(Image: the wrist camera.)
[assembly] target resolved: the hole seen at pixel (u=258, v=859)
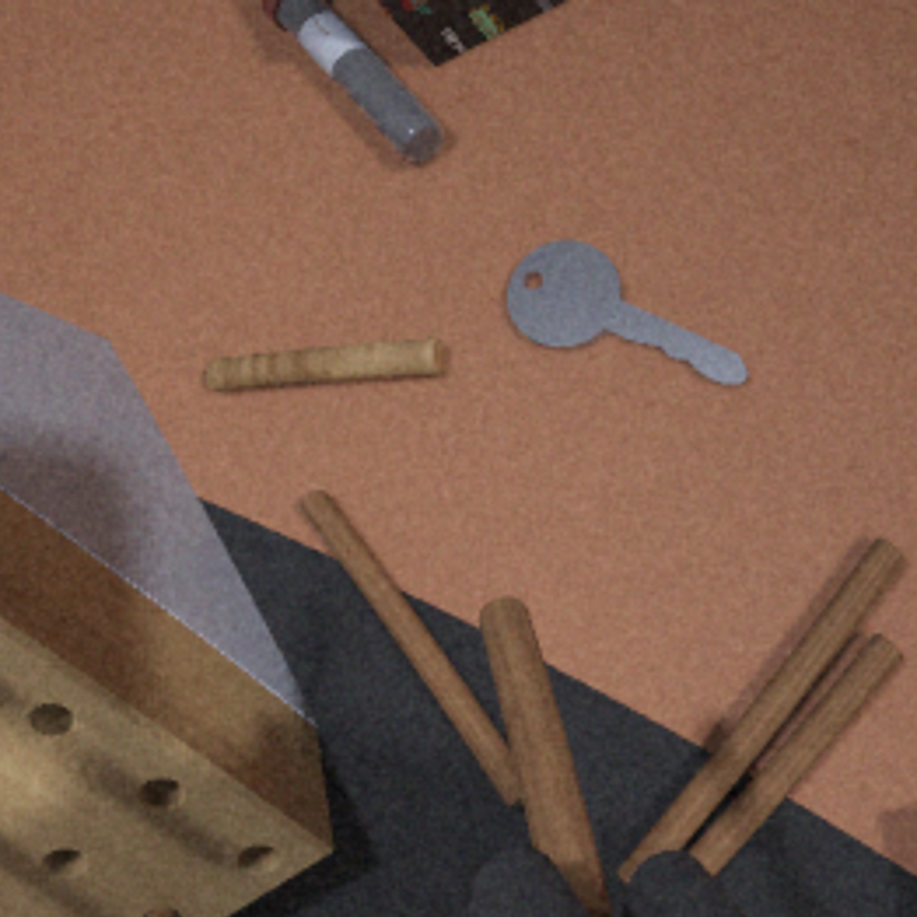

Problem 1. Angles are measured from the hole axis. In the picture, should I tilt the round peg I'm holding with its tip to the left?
Yes

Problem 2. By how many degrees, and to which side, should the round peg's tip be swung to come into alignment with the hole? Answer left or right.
3 degrees, left

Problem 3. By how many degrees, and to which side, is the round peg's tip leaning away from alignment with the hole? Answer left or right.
3 degrees, right

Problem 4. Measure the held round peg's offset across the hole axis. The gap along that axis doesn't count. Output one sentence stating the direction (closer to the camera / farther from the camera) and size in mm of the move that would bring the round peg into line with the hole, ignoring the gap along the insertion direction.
Move it 71.3 mm farther from the camera.

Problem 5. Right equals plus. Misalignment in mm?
40.7 mm
